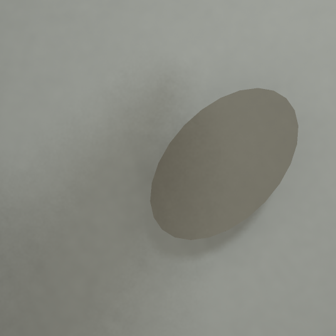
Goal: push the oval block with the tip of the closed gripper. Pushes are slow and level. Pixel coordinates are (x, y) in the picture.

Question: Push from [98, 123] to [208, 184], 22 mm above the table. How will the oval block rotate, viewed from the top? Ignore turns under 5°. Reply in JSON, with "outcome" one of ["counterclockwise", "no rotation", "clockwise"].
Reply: {"outcome": "counterclockwise"}
